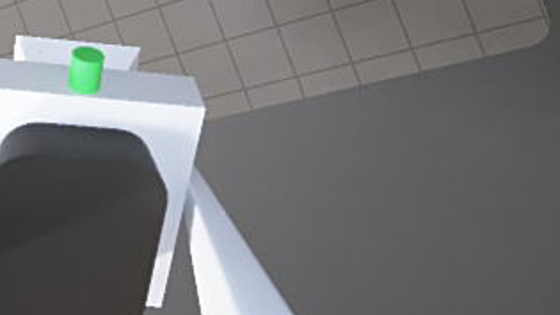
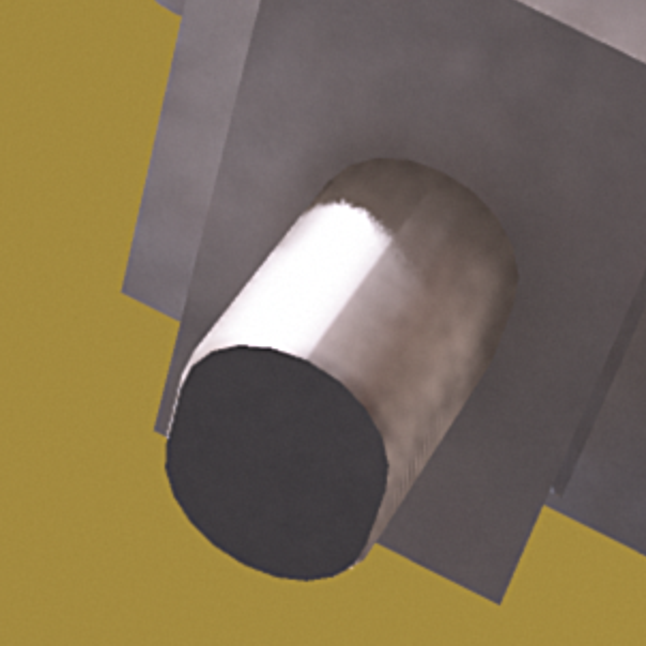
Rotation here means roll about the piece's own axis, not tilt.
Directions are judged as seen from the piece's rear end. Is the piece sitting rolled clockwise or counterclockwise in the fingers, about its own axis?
Clockwise
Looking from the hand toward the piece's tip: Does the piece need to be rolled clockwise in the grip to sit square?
No
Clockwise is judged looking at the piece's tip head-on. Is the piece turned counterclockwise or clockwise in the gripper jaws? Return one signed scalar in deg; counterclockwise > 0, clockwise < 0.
7
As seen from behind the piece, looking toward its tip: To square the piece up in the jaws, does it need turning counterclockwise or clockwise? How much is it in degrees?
Counterclockwise, 7 degrees
